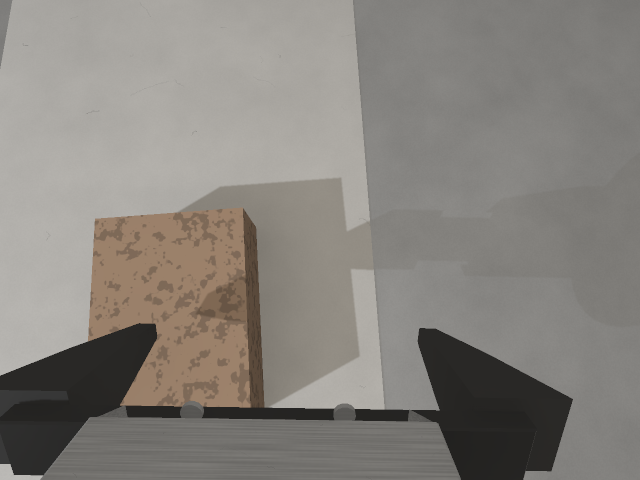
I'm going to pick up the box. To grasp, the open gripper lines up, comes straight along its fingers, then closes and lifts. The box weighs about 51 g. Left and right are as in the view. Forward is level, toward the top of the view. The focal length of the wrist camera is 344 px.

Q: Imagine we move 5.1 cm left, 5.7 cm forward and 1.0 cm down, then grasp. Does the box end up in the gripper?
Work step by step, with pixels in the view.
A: Open fingertips: [61, 193] and [286, 197]
Their height above the table: 3.8 cm
Way in: clear.
Between the pads: nothing. They close 0.2 cm to the side of it.
Answer: No.

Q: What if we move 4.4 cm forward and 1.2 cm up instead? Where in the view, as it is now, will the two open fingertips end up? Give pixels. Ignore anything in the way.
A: [153, 206] and [421, 212]
